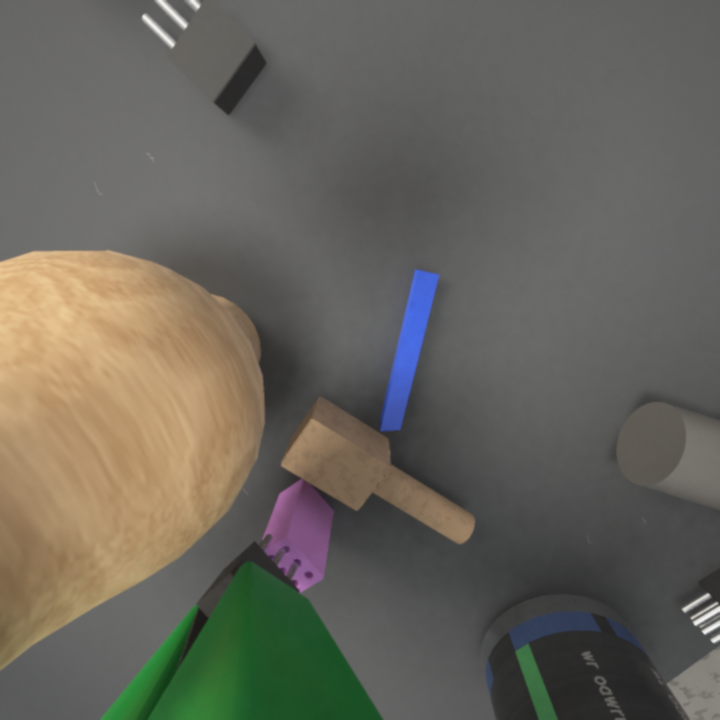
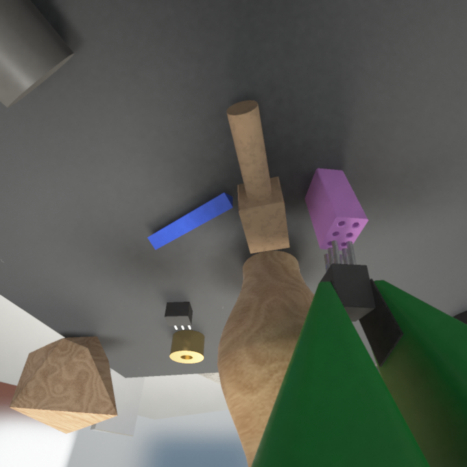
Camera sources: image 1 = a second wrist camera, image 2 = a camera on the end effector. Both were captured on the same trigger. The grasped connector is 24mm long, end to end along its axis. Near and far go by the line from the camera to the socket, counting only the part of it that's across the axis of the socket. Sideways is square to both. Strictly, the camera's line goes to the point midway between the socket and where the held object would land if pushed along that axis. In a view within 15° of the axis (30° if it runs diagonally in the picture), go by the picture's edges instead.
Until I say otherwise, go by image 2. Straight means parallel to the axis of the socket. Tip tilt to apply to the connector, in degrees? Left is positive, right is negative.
+10°
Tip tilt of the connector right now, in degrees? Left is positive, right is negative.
-10°
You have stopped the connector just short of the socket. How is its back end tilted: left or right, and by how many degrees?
Left, 10°
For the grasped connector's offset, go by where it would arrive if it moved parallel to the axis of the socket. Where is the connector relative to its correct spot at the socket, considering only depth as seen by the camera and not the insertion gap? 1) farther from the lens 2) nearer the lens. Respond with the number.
1
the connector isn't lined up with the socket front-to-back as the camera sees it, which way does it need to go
forward, toward the camera
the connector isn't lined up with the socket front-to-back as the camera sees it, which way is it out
back, away from the camera
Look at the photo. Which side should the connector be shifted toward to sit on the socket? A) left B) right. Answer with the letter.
B
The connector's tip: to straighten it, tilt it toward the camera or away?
Away, by 9°.
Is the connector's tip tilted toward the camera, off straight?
Yes.
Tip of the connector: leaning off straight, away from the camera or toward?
Toward
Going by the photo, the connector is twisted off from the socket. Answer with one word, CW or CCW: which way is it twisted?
CCW
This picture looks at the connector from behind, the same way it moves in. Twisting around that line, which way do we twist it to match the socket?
Clockwise.
